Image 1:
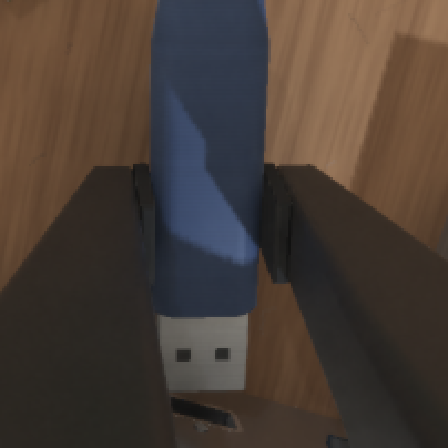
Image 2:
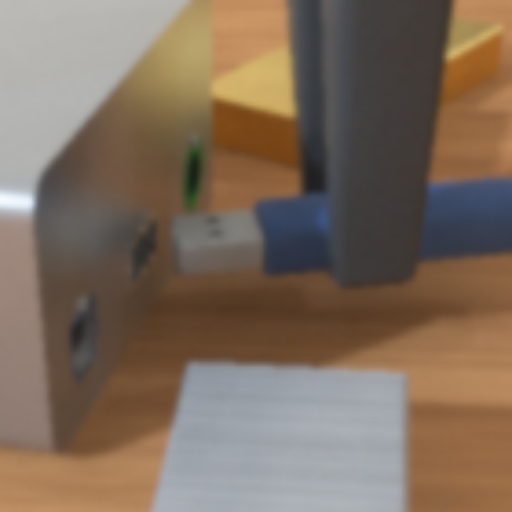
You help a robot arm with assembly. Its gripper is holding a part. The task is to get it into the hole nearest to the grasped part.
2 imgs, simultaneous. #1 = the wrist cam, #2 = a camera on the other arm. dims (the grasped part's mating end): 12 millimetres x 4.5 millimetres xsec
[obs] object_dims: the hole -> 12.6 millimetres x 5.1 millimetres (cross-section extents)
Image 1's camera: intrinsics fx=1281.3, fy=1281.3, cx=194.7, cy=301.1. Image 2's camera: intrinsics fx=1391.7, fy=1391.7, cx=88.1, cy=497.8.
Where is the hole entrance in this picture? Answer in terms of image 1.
x=192, y=410
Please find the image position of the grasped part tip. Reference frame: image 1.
x=200, y=384
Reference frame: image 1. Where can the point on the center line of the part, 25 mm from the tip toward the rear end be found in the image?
x=205, y=213
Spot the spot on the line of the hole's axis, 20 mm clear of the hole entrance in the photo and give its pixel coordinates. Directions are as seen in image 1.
x=248, y=283
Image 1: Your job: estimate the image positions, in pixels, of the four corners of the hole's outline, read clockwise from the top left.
x=148, y=390, x=230, y=412, x=237, y=430, x=154, y=407
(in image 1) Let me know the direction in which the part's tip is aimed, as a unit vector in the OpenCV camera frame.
[-0.02, 0.91, 0.42]
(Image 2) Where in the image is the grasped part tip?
x=174, y=246
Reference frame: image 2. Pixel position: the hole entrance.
x=143, y=249
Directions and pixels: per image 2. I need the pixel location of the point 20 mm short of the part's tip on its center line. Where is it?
x=316, y=232
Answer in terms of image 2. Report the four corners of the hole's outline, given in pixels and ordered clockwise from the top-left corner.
x=156, y=213, x=157, y=246, x=131, y=286, x=129, y=253
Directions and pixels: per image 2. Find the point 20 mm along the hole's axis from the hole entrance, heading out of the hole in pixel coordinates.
x=283, y=263
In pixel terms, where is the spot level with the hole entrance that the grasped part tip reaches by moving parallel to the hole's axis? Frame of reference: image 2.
x=145, y=243
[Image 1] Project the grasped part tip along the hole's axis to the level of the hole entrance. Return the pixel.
x=188, y=410
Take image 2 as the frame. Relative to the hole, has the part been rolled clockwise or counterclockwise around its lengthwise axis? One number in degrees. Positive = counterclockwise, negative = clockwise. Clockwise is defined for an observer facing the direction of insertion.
-5
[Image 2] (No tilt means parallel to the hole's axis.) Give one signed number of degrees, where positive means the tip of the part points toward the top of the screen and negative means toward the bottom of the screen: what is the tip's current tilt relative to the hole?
-11
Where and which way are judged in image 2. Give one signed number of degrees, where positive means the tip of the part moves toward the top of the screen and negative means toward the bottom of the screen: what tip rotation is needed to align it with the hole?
11
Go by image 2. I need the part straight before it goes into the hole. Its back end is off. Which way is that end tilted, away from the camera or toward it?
Away from the camera.
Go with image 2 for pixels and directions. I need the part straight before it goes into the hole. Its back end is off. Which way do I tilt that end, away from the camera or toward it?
Toward the camera.
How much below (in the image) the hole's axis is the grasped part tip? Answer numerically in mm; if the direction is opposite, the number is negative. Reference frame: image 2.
-0.9
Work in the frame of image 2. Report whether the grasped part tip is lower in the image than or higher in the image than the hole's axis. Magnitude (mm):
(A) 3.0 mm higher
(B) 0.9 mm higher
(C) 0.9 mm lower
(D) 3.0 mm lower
B
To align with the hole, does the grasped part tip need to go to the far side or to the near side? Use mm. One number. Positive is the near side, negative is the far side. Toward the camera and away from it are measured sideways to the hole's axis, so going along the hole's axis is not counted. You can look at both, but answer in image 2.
0.4
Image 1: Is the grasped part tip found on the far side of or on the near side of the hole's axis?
near side
